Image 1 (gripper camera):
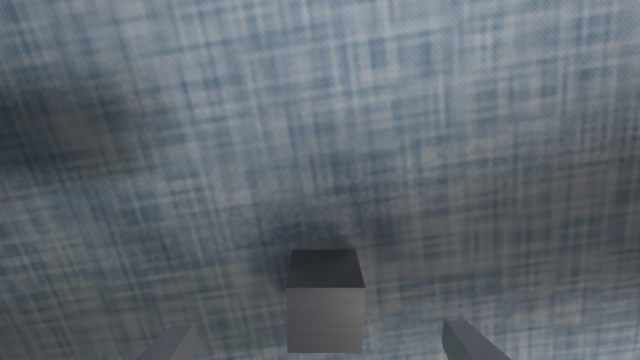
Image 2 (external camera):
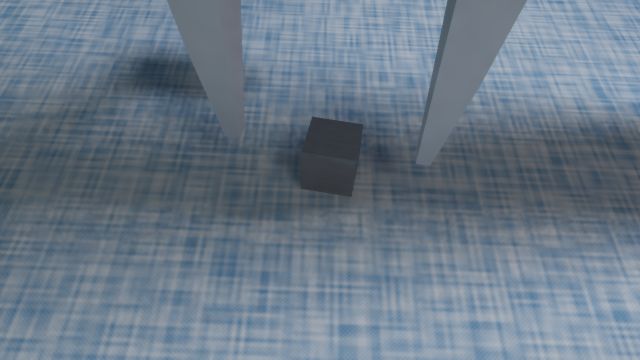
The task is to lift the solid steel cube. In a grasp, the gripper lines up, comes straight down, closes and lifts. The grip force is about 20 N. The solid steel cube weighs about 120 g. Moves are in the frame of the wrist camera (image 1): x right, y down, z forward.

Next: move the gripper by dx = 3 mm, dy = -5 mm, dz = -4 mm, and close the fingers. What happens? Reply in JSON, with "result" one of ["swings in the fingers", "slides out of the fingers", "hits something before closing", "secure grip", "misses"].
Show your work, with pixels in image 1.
Open fingertips: (200, 327) and (457, 323)
Their height above the table: 28 mm
Way in: clear.
Between the pads: nothing. They close 3 mm short of it.
Answer: {"result": "misses"}
